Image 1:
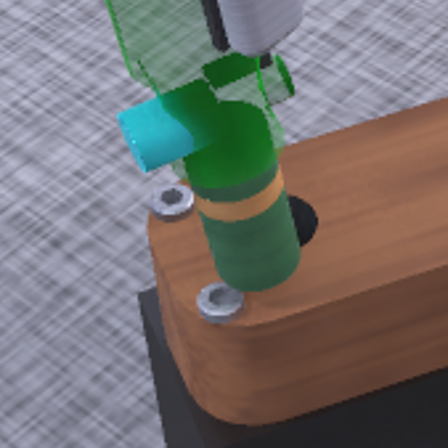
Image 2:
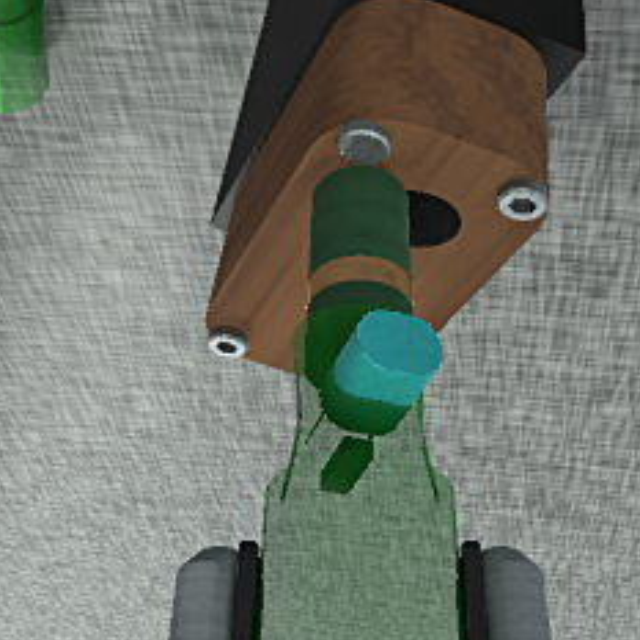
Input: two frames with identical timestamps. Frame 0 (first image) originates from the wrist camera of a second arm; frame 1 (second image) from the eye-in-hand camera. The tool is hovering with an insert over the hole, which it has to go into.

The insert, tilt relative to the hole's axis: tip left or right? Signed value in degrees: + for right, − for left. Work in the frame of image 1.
7.3
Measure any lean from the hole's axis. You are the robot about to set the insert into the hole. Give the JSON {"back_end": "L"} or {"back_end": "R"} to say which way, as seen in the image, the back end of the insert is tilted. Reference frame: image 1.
{"back_end": "L"}
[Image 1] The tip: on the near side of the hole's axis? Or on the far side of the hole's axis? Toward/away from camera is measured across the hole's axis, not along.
near side
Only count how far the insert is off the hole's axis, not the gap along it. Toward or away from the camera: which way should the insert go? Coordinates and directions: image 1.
Away from the camera
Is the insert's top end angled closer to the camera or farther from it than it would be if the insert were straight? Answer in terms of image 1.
It's angled farther from the camera.
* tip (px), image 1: [259, 262]
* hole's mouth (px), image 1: [274, 223]
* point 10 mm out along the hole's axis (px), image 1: [269, 174]
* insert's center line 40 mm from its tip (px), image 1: [195, 35]
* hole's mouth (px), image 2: [413, 219]
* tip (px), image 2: [359, 196]
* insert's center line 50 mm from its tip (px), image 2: [359, 625]
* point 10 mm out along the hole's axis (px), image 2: [407, 284]
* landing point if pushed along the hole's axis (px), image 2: [363, 173]
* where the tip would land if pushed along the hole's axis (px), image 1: [261, 280]
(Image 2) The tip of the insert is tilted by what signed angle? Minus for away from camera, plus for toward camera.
-4.4°
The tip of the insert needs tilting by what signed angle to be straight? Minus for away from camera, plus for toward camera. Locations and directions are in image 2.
+4.4°
